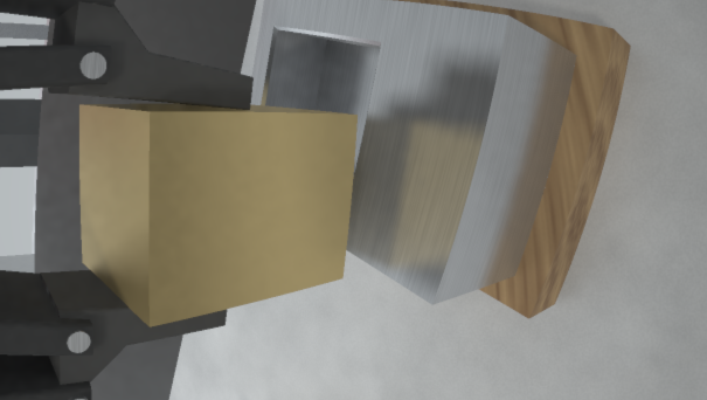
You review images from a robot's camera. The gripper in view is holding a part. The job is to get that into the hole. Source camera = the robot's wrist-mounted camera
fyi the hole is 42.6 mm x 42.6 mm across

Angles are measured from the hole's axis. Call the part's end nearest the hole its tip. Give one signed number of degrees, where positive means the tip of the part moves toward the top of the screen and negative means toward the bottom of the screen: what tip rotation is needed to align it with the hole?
-3

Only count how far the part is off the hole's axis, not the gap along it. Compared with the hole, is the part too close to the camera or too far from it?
Too close

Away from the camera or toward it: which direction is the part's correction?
Away from the camera.

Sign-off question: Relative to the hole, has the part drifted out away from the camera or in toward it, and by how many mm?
In toward the camera, 8.1 mm

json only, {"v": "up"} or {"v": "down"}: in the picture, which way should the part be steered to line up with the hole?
{"v": "up"}

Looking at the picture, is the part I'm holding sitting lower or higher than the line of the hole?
lower

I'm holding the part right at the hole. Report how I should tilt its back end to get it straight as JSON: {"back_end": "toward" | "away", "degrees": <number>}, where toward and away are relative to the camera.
{"back_end": "away", "degrees": 2}

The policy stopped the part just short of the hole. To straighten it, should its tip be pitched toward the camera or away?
Its tip should be pitched toward the camera.

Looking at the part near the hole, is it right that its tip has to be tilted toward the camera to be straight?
Yes

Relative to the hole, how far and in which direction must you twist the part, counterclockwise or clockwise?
Twist it 9° clockwise.

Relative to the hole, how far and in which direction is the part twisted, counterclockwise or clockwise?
It's twisted 9° counterclockwise.
